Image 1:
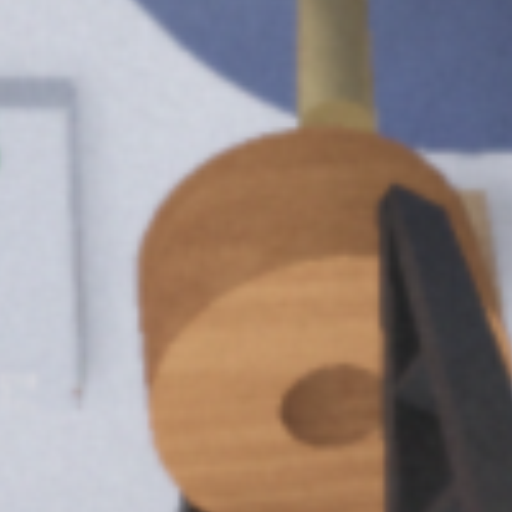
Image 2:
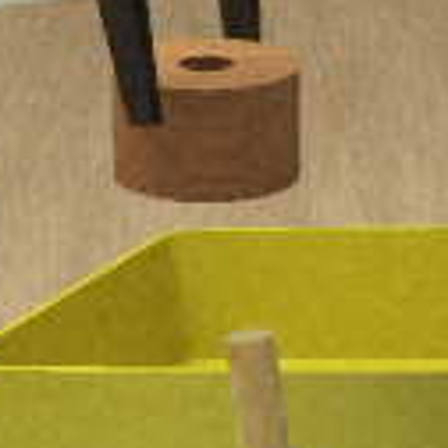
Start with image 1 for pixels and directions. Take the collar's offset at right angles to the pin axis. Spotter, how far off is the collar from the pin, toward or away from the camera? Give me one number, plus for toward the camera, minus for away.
+1.6 mm
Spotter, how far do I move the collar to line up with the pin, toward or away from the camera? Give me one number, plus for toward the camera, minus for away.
-1.6 mm
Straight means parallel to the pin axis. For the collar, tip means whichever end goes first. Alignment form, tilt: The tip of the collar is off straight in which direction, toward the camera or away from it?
The tip is off straight by 4.6° toward the camera.
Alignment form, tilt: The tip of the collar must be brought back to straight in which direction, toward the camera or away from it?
The tip must be brought back 4.6° away from the camera.
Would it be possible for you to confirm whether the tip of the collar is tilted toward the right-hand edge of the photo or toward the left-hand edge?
It is tilted toward the left-hand edge.
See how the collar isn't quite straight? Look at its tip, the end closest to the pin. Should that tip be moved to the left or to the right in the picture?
Right
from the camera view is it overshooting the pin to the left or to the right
to the left
